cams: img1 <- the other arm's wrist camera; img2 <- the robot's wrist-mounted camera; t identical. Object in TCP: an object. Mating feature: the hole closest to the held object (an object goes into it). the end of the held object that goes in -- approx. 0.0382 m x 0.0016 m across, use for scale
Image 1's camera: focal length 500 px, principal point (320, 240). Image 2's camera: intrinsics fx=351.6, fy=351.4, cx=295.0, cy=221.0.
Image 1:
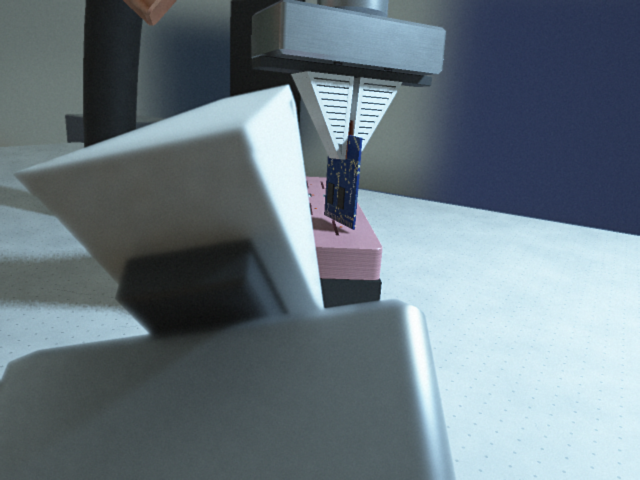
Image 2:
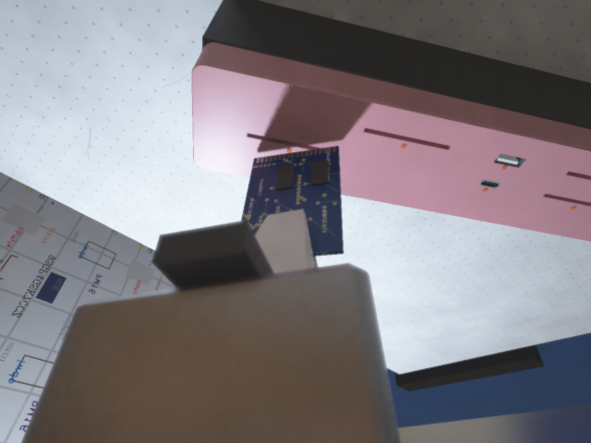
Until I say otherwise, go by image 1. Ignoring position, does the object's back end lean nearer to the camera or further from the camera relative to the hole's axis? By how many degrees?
0 deg
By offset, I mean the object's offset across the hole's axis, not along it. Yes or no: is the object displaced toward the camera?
No
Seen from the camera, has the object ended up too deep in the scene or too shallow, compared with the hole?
Too deep
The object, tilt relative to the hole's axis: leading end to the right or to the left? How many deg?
0 deg
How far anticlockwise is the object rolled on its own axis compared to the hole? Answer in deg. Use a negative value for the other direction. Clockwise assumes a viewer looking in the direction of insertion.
24
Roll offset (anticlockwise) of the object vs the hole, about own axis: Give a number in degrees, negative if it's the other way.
24
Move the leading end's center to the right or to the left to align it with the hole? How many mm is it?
2.2 mm left
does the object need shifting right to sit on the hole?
no
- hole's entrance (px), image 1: (335, 226)
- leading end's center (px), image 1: (338, 222)
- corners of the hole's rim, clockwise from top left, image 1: (331, 219), (334, 219), (339, 235), (335, 235)
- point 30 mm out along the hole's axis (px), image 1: (338, 180)
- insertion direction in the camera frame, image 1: [-0.06, 0.96, 0.29]
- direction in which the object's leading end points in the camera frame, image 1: [-0.06, 0.96, 0.29]
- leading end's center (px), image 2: (295, 153)
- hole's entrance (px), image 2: (290, 143)
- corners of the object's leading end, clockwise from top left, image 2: (254, 157), (338, 145), (339, 148), (255, 160)
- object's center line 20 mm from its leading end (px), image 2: (293, 184)
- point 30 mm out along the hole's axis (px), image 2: (285, 191)
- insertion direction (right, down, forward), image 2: [0.05, -0.75, 0.66]
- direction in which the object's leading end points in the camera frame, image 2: [0.05, -0.75, 0.66]
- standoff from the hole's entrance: 2.6 mm
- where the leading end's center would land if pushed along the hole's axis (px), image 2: (296, 149)
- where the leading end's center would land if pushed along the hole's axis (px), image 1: (338, 225)
